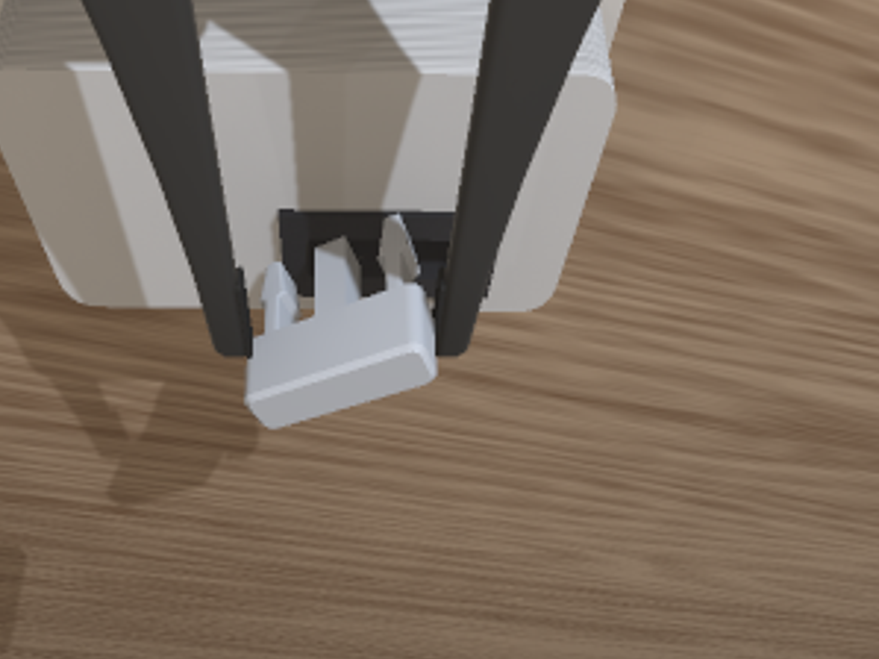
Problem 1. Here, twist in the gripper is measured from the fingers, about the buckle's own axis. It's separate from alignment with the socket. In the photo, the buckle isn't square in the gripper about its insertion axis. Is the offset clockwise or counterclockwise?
Counterclockwise
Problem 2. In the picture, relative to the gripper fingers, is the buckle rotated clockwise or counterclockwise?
It's rotated counterclockwise.
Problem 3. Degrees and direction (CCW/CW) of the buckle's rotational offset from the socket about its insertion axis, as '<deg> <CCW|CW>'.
24 CCW
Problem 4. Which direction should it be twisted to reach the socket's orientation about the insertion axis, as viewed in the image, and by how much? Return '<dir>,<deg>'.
clockwise,24
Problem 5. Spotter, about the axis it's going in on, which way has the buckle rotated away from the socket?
Counterclockwise
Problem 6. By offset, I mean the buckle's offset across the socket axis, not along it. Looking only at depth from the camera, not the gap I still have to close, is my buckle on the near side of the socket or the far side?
It's on the near side.
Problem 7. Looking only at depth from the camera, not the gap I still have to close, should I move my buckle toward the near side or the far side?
Toward the far side.
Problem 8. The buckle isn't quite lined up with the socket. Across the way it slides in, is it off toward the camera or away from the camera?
toward
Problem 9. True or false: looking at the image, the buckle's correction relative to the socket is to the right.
True
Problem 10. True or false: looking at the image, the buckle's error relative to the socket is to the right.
False
